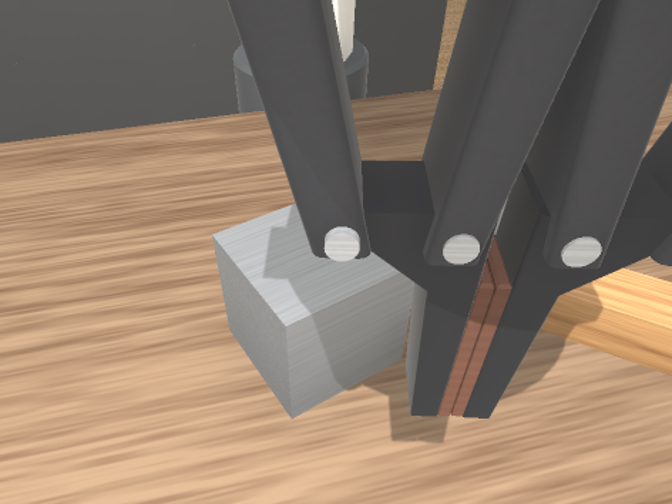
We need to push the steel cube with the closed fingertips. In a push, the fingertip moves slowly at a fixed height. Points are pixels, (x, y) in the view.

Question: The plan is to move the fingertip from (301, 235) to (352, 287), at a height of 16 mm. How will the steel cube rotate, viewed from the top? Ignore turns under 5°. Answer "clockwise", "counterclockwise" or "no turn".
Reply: clockwise
